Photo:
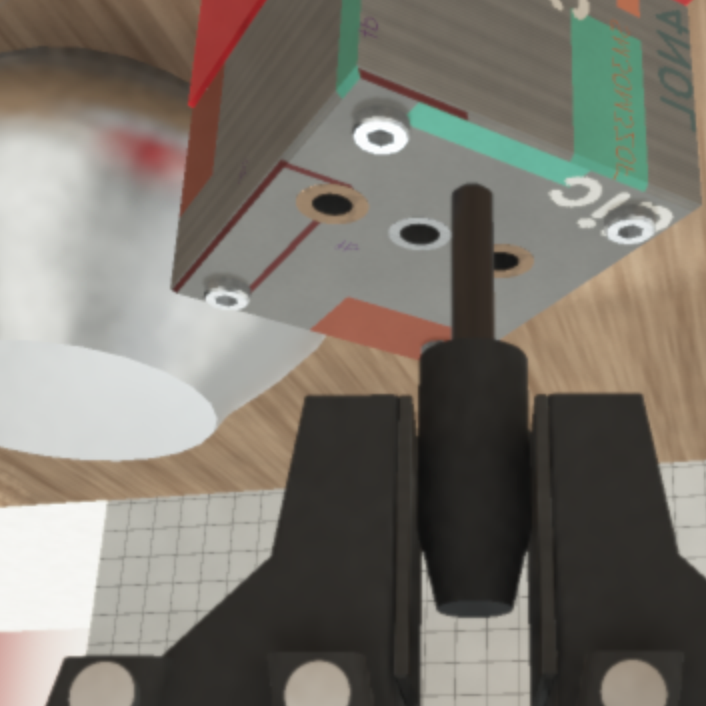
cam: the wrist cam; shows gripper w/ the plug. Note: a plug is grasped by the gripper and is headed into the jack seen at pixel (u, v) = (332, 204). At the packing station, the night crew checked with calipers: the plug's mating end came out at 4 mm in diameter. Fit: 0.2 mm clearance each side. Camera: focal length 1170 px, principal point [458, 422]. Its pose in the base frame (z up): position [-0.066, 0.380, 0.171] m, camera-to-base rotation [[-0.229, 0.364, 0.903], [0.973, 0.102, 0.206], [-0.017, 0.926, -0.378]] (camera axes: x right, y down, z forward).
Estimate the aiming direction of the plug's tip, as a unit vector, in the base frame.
[0.00, -0.02, -1.00]

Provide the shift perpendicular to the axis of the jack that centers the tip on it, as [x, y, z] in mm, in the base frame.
[15.5, -11.7, 0.0]

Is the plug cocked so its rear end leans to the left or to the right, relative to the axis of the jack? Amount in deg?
Right, 1°

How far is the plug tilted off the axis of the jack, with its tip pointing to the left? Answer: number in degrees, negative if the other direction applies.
1

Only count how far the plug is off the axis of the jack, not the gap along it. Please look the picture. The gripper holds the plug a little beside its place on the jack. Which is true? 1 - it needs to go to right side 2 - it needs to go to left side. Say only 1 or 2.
2

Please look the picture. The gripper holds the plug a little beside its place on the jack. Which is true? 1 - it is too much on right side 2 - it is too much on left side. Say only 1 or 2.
1

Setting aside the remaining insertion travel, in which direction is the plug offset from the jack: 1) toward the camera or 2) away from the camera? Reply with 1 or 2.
1

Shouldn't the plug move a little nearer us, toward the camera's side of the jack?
No

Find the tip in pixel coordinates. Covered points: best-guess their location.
[472, 191]

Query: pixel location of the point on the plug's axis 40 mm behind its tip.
[474, 602]

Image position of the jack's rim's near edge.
[331, 193]

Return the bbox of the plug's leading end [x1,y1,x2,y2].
[457, 182, 486, 199]

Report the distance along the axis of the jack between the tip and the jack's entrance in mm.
6 mm

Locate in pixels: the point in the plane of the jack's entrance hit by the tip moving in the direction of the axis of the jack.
[472, 136]
